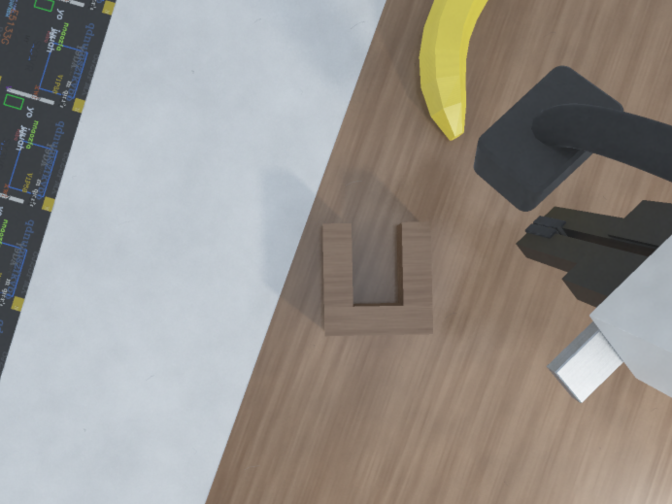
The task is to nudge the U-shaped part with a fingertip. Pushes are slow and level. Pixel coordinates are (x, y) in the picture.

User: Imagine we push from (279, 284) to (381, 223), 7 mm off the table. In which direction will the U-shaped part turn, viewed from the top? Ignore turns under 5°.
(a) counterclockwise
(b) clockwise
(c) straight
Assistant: b
